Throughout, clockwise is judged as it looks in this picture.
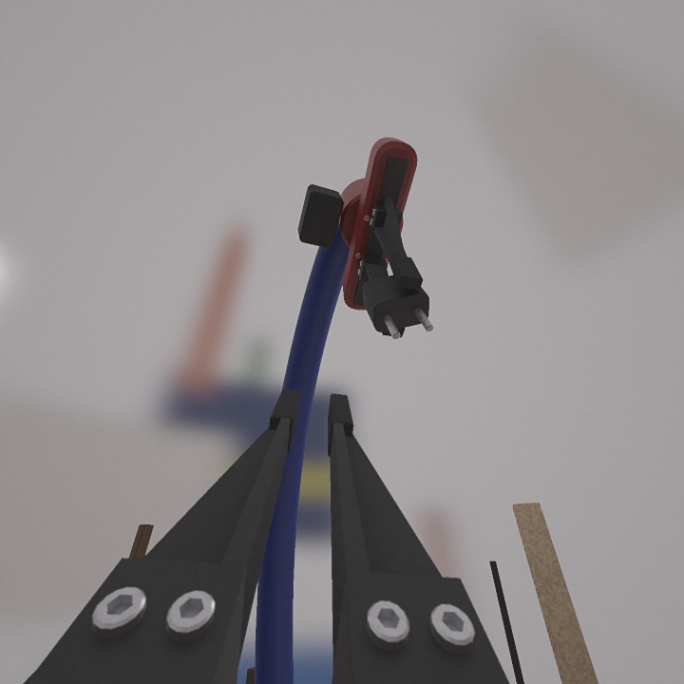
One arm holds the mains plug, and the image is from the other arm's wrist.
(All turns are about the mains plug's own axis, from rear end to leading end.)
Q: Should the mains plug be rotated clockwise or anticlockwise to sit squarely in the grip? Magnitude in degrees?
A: 18.9° clockwise

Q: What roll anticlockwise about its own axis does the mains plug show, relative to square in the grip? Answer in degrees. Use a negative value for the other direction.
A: 18.9
